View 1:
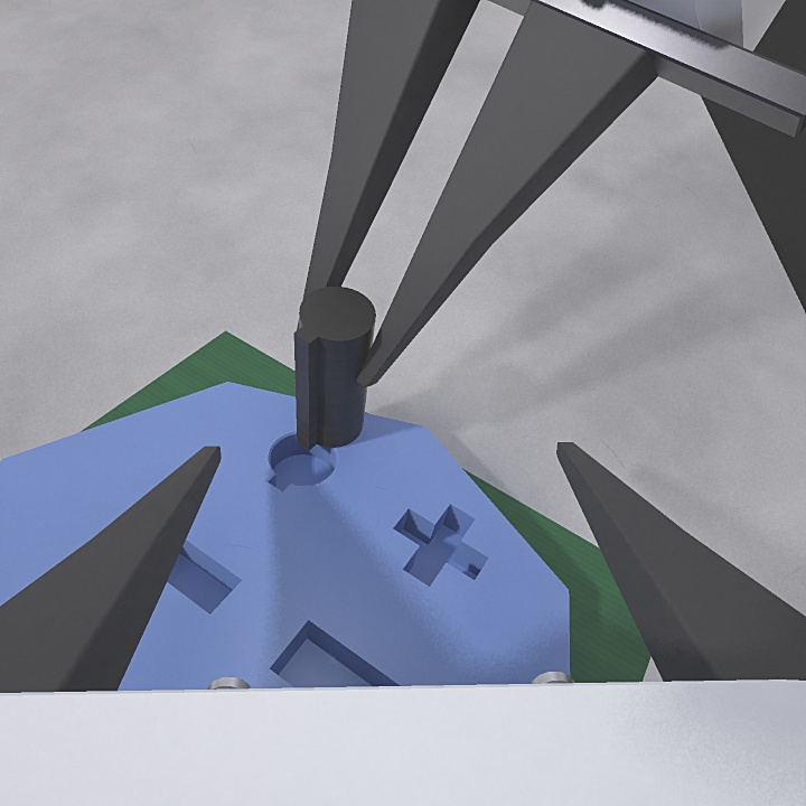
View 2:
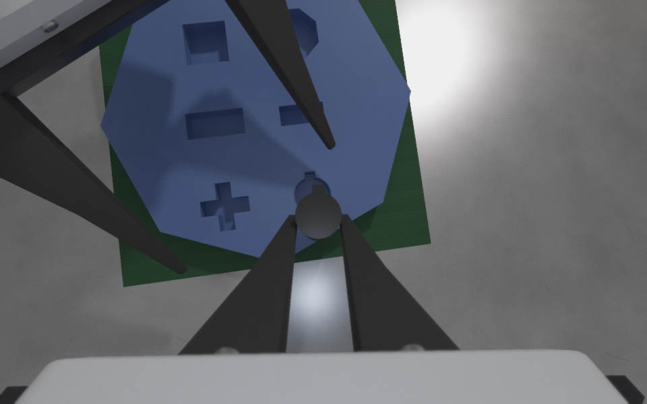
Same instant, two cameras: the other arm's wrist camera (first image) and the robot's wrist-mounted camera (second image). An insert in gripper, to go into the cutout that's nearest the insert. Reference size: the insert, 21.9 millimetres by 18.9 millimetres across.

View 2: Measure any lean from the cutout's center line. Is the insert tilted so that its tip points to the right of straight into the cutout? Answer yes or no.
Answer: yes
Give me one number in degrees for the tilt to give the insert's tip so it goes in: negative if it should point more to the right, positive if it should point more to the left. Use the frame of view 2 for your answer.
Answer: +3°
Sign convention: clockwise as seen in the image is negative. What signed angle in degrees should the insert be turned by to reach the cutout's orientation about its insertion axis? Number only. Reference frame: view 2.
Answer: 7
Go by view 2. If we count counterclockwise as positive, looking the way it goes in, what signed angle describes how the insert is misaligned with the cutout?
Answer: -7°
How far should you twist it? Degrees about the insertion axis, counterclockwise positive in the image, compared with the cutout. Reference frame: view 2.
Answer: +7
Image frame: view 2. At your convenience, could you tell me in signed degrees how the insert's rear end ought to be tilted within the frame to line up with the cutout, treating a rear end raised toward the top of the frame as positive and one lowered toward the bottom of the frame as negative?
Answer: -5°
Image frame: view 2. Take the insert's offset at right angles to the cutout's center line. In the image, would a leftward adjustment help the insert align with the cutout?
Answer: Yes
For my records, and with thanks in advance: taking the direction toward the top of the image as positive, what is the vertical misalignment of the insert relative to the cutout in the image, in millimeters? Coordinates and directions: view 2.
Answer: -15.0 mm
